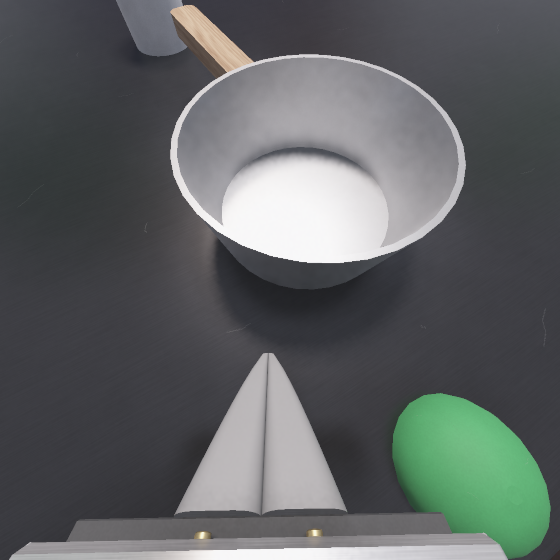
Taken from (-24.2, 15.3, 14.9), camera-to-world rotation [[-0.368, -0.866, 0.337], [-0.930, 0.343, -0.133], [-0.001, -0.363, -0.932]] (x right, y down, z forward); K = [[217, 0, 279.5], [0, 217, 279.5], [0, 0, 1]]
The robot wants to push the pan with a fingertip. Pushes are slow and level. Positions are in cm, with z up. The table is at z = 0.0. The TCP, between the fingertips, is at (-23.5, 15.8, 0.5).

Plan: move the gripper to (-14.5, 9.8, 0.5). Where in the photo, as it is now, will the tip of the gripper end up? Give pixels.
(298, 216)

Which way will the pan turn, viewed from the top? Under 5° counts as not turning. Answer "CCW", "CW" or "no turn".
no turn

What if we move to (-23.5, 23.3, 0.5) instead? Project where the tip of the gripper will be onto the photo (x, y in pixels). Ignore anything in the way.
(145, 406)

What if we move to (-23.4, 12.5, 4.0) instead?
(325, 325)

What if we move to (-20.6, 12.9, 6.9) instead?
(301, 254)
